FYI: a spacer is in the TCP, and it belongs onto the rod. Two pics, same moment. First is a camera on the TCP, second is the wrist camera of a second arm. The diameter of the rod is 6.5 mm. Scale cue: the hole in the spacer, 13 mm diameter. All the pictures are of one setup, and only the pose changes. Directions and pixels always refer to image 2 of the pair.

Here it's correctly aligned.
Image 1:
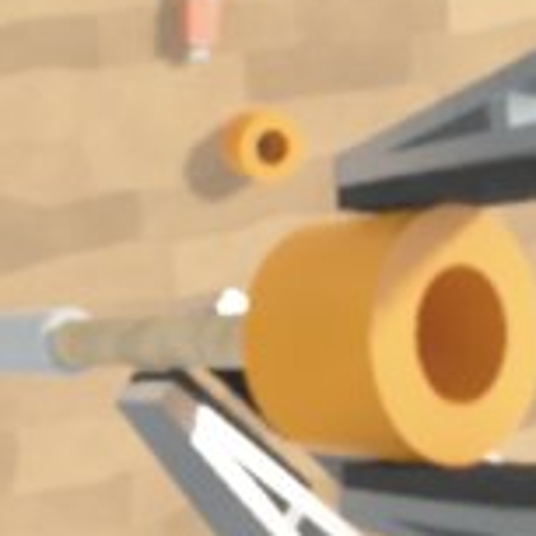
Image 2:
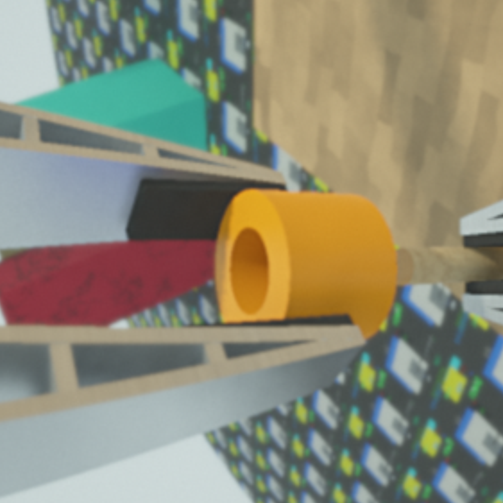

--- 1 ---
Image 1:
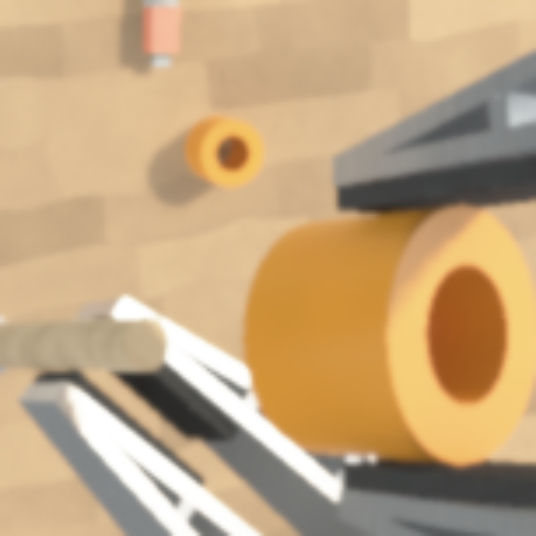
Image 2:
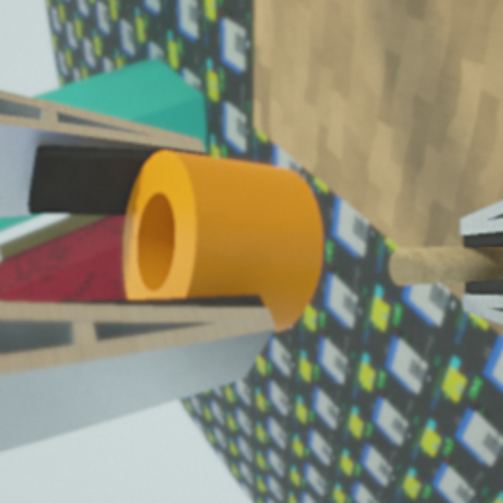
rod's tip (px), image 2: (401, 266)
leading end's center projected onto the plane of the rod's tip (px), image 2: (412, 248)
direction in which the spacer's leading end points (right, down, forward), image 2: [0.82, 0.06, 0.57]
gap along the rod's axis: 26.6 mm

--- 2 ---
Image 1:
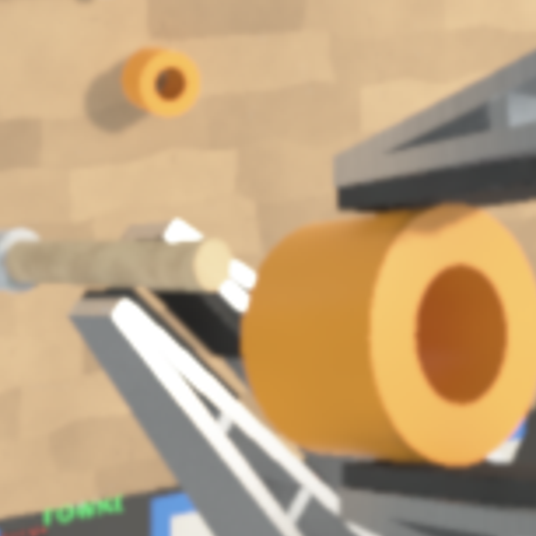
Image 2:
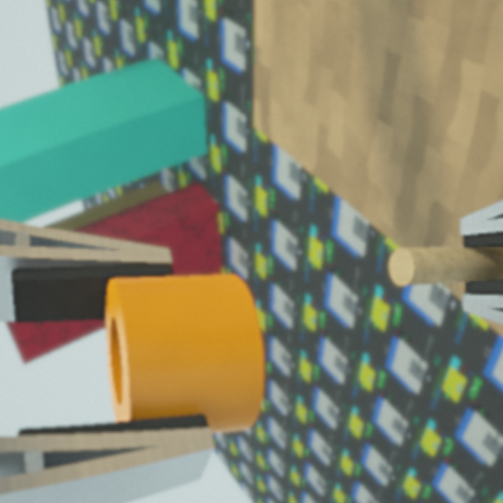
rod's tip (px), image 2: (401, 266)
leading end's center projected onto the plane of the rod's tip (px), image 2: (389, 337)
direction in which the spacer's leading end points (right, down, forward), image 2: [0.92, -0.02, 0.38]
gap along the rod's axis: 29.6 mm

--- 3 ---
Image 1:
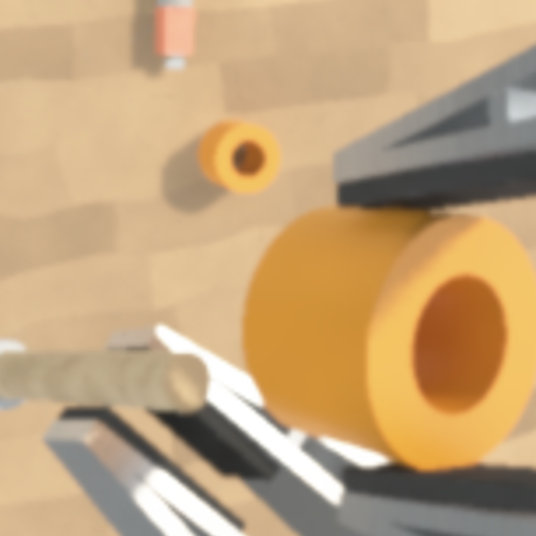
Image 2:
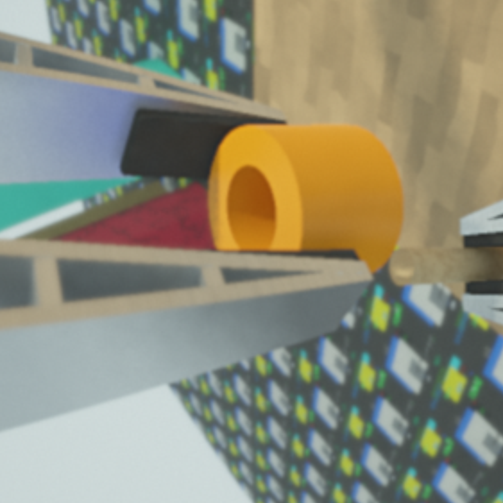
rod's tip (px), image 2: (401, 266)
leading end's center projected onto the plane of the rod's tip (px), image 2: (412, 203)
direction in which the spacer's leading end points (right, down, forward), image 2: [0.81, -0.11, 0.57]
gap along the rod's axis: 12.8 mm

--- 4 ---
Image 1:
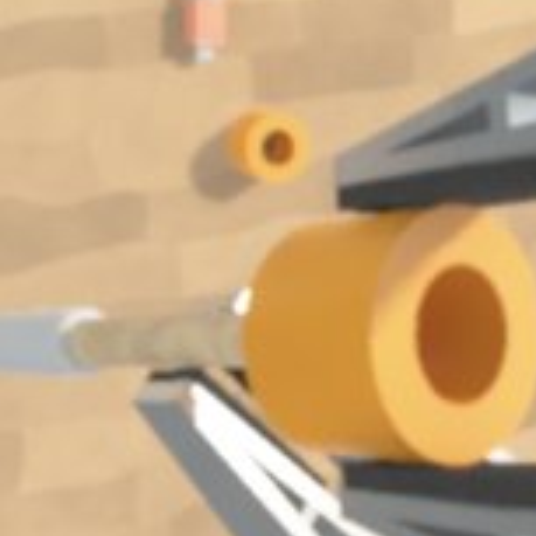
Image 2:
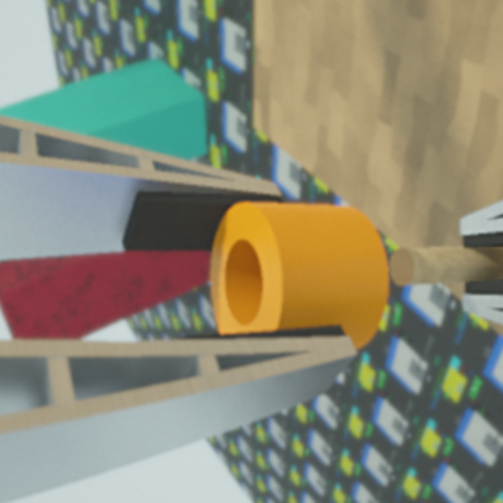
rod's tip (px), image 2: (401, 266)
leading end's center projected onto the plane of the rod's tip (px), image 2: (394, 276)
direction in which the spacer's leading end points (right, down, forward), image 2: [0.86, 0.00, 0.50]
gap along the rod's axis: 10.7 mm

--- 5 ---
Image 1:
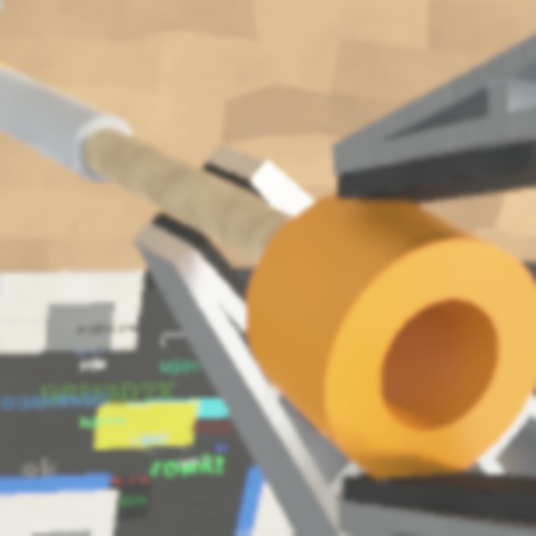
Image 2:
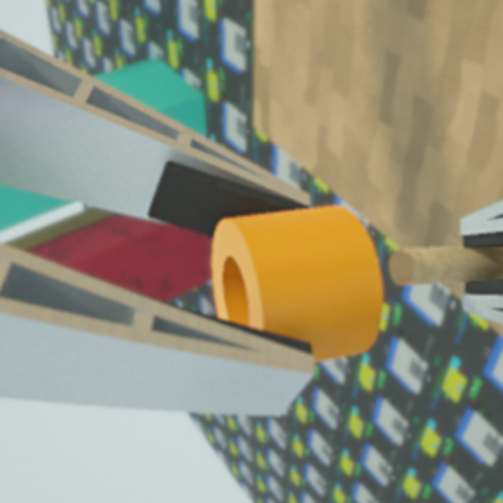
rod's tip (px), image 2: (401, 266)
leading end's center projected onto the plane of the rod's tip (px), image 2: (404, 277)
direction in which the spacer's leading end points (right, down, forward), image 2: [0.92, -0.13, 0.36]
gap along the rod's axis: 12.2 mm
